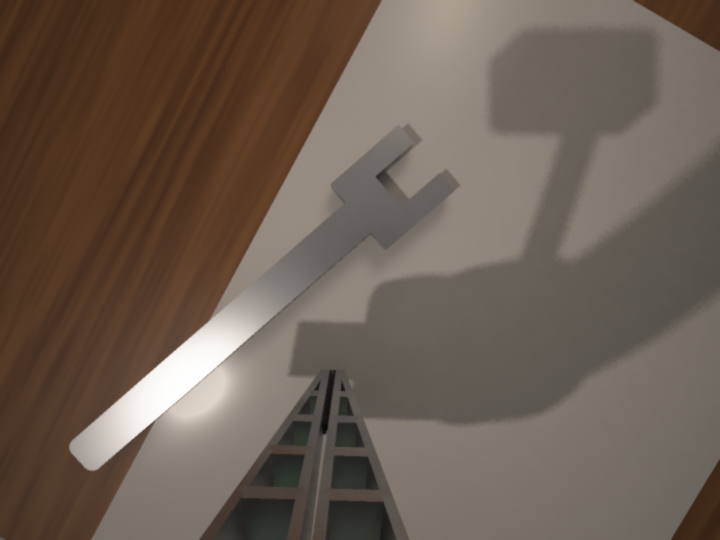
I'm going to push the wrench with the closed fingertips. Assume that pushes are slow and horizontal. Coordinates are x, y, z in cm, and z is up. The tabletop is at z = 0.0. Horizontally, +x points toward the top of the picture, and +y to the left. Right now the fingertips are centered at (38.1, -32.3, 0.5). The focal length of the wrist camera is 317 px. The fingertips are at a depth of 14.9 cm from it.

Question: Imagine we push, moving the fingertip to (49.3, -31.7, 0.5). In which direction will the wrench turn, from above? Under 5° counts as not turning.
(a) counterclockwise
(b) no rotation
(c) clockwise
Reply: a

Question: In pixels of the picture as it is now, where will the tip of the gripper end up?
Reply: (319, 131)

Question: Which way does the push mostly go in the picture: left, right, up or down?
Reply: up

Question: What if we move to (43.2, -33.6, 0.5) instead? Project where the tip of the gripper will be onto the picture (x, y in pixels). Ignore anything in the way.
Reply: (361, 266)

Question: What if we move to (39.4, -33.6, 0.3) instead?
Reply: (360, 345)
